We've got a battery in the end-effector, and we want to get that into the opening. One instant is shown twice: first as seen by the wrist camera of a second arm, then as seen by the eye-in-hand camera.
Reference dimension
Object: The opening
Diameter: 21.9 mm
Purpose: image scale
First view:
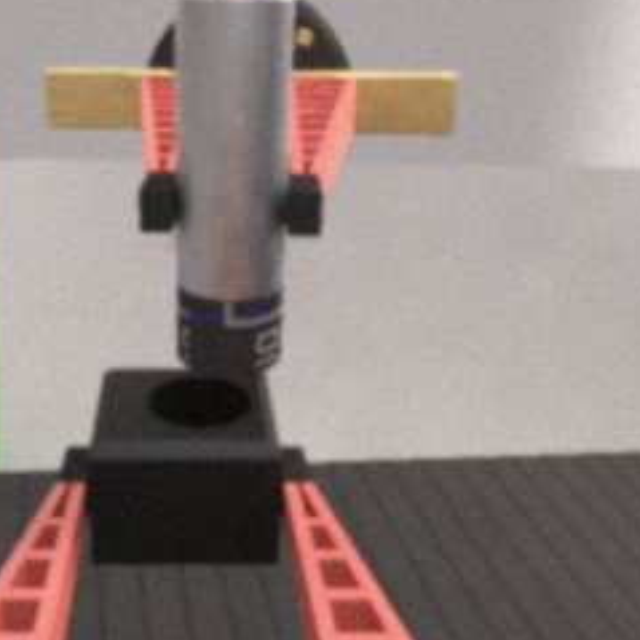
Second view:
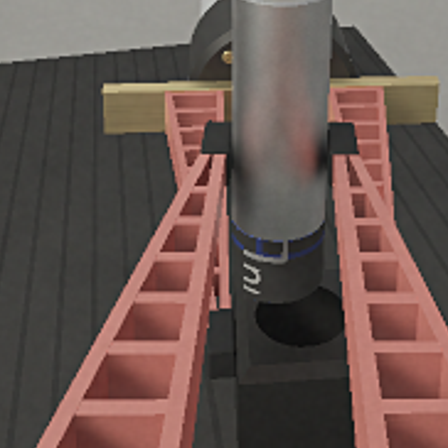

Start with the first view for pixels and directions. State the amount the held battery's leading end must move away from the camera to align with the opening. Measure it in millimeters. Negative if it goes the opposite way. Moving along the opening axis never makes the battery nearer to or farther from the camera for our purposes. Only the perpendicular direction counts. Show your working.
The first view: leading end at (228, 354), opening at (199, 401)
The second view: leading end at (277, 274), opening at (301, 313)
Let g be the gap along the axis, d the offset away from the first view's camera, and s the offset to the right in the first view
s ≈ 5.8 mm
In the first view it looks 9.4 mm out along the axis: 0.88 g + 0.48 d - 0.01 s = 9.4
In the second view it looks 8.2 mm out along the axis: 0.78 g - 0.63 d - 0.06 s = 8.2
Solving: g = 10.8 mm, d = -0.2 mm
So: 0.2

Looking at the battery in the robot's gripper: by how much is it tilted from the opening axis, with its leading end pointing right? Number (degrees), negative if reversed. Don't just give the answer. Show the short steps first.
Leading end at (228, 354)
50 mm back along its center line: (232, 107)
If it were straight, that would be at (232, 107)
The difference has a component of 0.0 px left
At about 5.45 px/mm, that's 0.0 / 5.45 = 0.0 mm
Its tail end leans asin(0.0 / 50) = 0° that way
So: 0
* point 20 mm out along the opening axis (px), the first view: (199, 311)
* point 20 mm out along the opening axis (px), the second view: (303, 239)
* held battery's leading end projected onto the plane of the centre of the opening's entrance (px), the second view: (276, 313)
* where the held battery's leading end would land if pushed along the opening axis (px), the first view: (227, 402)
